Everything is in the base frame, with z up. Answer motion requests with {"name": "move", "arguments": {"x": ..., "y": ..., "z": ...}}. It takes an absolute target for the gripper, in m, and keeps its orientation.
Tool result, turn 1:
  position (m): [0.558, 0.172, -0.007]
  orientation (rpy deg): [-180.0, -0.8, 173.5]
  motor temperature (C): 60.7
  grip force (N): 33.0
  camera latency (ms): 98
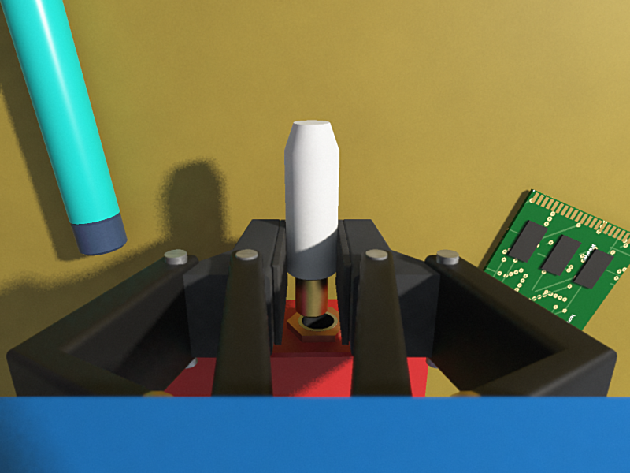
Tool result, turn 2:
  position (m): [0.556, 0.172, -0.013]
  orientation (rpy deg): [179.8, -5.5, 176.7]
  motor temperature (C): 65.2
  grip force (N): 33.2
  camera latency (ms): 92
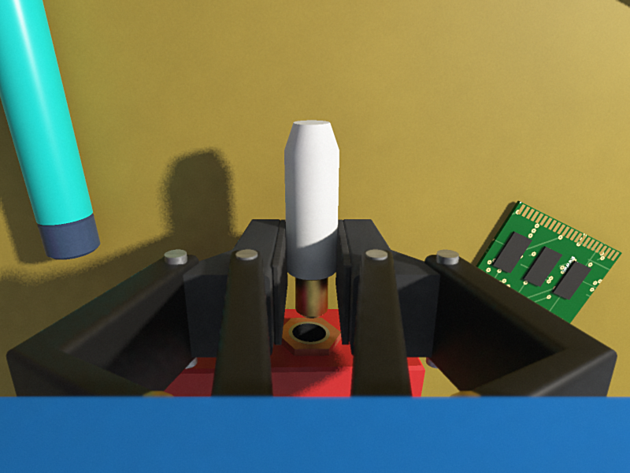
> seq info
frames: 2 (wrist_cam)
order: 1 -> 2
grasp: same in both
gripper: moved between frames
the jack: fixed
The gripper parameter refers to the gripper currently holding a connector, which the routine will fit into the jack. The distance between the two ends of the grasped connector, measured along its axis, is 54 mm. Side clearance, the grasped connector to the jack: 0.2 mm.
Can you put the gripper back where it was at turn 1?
{"name": "move", "arguments": {"x": 0.558, "y": 0.172, "z": -0.007}}

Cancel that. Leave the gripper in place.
{"name": "move", "arguments": {"x": 0.556, "y": 0.172, "z": -0.013}}

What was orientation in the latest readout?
[179.8, -5.5, 176.7]
